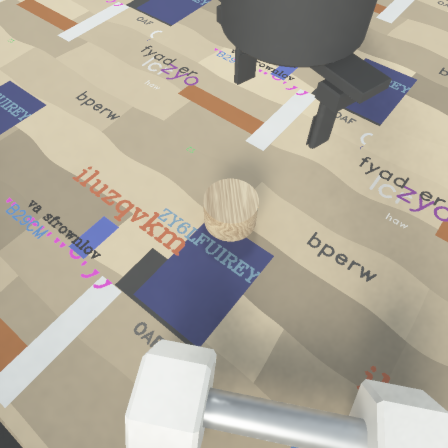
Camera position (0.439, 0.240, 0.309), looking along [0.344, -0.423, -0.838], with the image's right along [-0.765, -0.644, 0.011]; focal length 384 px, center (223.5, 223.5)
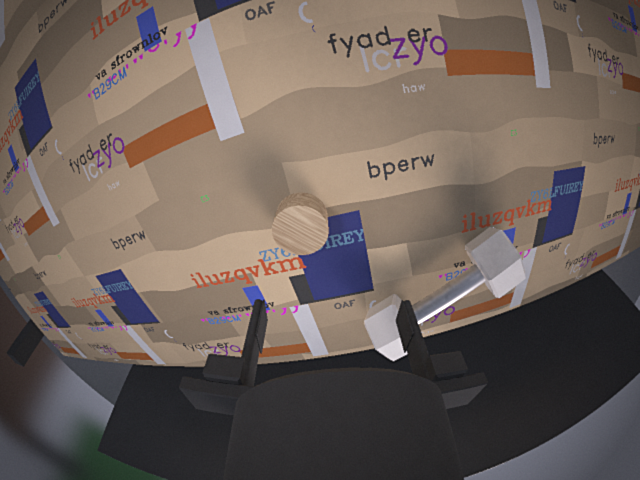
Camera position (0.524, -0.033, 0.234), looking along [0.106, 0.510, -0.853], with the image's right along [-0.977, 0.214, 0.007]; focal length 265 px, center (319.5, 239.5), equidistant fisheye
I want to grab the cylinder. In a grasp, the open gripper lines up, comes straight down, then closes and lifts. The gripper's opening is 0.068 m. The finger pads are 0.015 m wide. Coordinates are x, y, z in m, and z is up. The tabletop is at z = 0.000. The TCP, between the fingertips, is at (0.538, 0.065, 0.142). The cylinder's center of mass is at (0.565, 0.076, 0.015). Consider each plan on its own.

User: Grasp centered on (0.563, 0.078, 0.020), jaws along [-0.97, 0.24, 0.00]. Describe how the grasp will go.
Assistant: It's held firmly, and lifts cleanly.

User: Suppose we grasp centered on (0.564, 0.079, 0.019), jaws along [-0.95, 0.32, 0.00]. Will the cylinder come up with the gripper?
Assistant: Yes

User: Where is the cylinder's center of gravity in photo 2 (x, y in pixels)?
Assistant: (300, 223)

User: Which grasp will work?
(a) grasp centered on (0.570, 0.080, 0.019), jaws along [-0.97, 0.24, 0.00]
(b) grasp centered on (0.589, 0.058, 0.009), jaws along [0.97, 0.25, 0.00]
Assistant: (a)

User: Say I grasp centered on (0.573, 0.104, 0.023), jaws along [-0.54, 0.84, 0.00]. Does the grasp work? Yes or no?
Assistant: No

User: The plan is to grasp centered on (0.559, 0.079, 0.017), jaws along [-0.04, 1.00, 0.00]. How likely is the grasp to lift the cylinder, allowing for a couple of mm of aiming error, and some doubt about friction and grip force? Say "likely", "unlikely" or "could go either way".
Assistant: likely

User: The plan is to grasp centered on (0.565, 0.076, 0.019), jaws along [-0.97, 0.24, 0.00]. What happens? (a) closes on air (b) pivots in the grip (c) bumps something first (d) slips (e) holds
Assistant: e

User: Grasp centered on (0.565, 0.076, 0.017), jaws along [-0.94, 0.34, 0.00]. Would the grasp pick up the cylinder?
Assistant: Yes

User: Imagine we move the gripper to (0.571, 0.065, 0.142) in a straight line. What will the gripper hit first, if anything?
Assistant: Nothing
